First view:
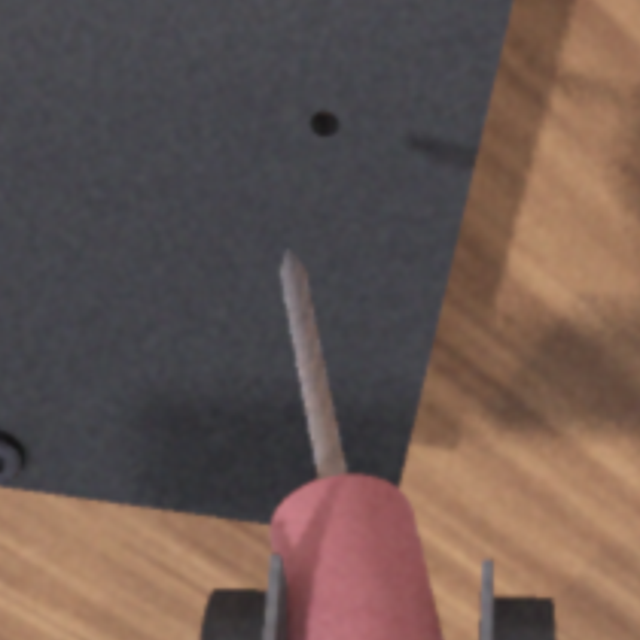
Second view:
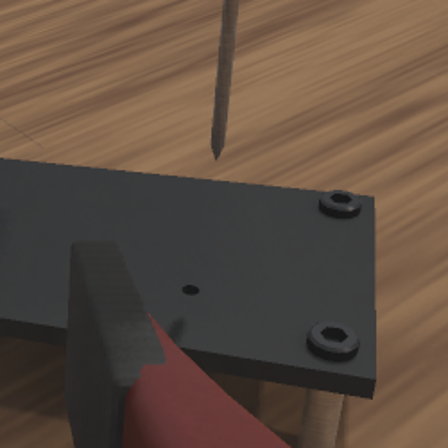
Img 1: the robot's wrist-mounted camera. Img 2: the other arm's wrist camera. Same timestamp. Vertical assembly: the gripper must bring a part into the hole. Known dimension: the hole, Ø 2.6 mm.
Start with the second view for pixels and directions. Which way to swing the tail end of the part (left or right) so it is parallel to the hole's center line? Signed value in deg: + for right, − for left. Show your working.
Tip at (216, 159)
20 mm back along its center line: (228, 35)
If it were straight, that would be at (226, 21)
The difference has a component of 2.2 px right
At about 8.25 px/mm, that's 2.2 / 8.25 = 0.3 mm
Its tail end leans asin(0.3 / 20) = 1° that way, so its tip points left
Final answer: -1
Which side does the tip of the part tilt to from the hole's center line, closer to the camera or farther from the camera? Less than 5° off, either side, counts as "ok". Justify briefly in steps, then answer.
If it were straight, the part would be seen about 62° from end-on
It's seen about 51° from end-on
Its tail end leans 62 - 51 = 11° closer to the camera, so its tip points farther from the camera
Final answer: Farther
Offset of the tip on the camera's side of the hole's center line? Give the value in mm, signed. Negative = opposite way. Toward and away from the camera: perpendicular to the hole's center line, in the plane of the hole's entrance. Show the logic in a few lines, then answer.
The second view: tip at (216, 159), hole at (190, 290)
The first view: tip at (288, 249), hole at (324, 124)
Let g be the gap along the axis, d the offset away from the second view's camera, and s the offset to the right in the second view
s ≈ 2.3 mm
In the second view it looks 18.2 mm out along the axis: 0.81 g + 0.58 d - 0.01 s = 18.2
In the first view it looks -1.6 mm across the axis (right is positive): -1.0 d - 0.08 s = -1.6
Solving: g = 21.5 mm, d = 1.4 mm
Final answer: -1.4
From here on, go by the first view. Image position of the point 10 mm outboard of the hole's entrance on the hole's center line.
(316, 190)
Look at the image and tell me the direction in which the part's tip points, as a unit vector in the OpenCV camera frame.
[-0.19, -0.74, 0.65]
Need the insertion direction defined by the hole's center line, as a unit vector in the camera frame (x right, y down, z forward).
[0.01, -0.75, 0.67]
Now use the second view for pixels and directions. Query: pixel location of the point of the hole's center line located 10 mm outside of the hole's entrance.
(194, 233)
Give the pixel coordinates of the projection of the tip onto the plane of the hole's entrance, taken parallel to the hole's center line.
(206, 285)
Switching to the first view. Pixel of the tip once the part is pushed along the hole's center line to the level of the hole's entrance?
(308, 99)
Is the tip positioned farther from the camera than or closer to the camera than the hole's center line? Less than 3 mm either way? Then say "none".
none
